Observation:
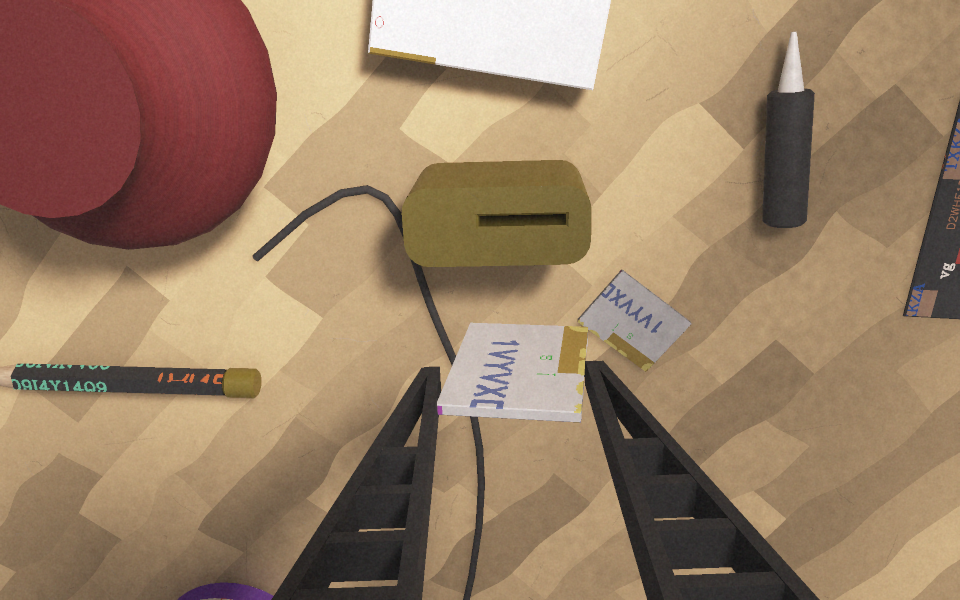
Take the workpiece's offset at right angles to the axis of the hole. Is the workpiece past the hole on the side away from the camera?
Yes
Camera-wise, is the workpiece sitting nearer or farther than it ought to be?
farther
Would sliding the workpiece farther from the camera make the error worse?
Yes
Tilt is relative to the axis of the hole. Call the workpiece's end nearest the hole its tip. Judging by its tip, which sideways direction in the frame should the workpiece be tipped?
Left
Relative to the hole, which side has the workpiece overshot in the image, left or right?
Right
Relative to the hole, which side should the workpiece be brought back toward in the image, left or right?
Left
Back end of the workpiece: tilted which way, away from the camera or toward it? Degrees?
Away from the camera, 2°
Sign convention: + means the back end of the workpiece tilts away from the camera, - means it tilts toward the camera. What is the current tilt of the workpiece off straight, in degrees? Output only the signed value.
+2
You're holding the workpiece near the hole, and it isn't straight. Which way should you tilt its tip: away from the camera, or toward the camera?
away
